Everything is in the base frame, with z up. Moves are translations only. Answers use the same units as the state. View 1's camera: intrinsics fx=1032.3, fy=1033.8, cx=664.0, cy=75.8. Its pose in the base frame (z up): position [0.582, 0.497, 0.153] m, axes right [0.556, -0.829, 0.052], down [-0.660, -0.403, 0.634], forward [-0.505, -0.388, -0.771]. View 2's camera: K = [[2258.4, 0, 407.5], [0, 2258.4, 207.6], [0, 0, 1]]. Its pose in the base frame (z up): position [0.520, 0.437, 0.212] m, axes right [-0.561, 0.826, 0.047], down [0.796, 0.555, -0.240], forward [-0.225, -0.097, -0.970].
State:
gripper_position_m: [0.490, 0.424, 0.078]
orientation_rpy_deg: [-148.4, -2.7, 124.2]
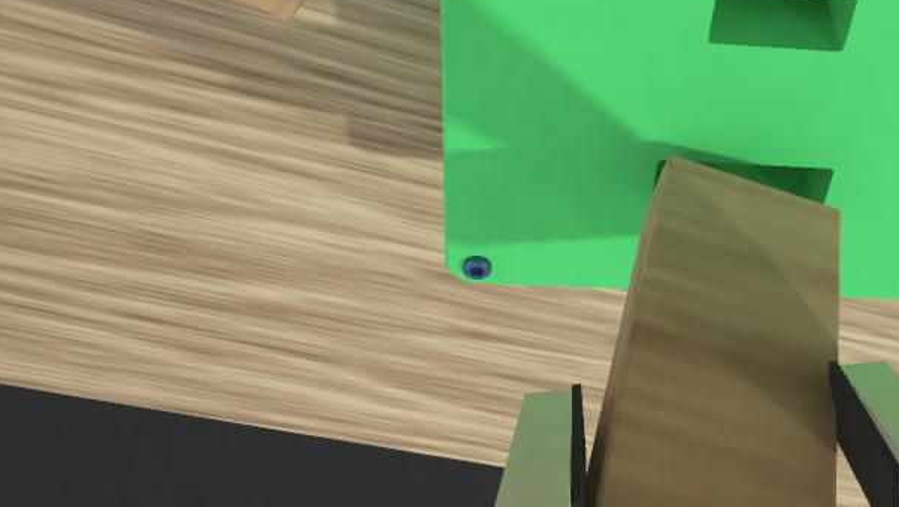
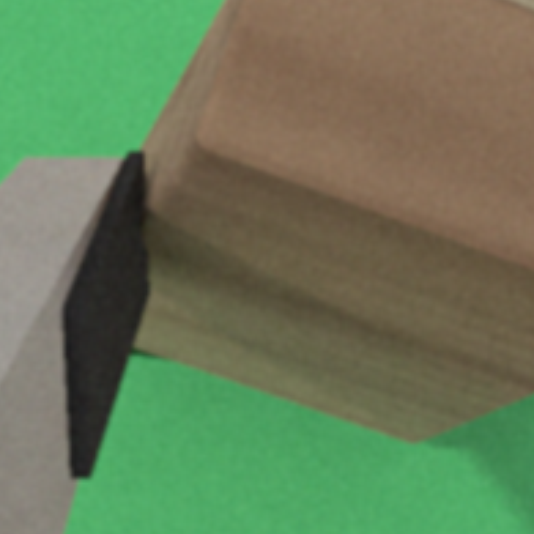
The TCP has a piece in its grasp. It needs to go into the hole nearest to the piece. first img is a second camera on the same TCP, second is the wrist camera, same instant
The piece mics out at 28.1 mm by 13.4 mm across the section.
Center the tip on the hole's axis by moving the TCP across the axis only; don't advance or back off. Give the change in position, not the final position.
[-0.002, -0.002, 0.000]

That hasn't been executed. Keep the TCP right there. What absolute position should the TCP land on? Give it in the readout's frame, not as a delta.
[0.490, 0.424, 0.078]
